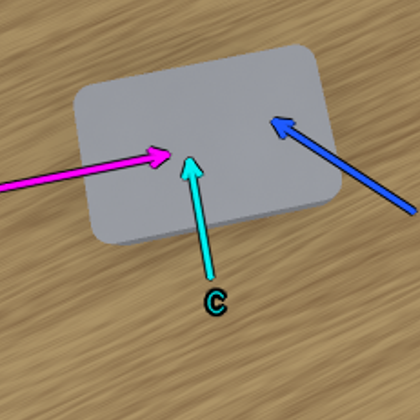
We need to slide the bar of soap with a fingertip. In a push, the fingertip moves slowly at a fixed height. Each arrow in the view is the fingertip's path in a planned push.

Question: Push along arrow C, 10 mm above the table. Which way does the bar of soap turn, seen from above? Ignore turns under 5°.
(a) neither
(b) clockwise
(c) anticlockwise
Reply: b
